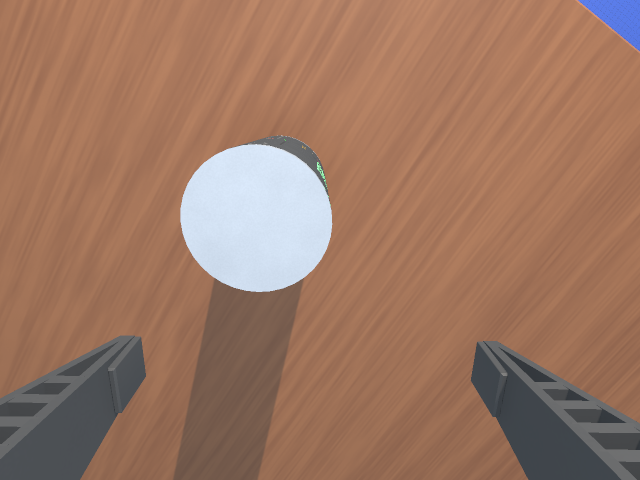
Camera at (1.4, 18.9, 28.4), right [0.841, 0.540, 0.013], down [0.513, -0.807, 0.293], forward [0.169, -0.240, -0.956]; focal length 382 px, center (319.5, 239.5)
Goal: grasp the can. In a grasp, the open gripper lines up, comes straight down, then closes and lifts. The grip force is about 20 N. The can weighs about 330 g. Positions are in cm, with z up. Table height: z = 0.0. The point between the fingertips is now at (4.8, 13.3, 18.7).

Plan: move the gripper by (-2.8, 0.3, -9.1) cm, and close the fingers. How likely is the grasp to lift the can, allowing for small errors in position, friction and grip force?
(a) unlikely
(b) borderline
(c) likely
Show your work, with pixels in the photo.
Open fingertips: (172, 220) and (363, 224)
Their height above the table: 9.7 cm
Way in: clear.
The fingers overlap it by 2.5 cm from their tips.
Width at the pads: 6.5 cm
Once gripped, the pads press on it about 5° from head-on.
Weight: about 330 g
Center of mass: (271, 196), 0.6 cm horizontally from the middle of where it's gripped
The pads can hold that.
Answer: c

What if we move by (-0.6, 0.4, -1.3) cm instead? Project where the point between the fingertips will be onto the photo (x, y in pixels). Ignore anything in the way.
(300, 317)

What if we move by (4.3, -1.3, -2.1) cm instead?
(389, 404)

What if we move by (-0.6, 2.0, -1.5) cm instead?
(329, 273)

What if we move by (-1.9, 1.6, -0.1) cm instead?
(284, 281)

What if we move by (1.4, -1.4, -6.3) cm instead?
(320, 314)

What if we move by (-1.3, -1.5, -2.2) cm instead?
(256, 334)

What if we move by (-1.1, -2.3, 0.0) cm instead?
(237, 397)

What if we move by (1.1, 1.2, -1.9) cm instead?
(356, 313)
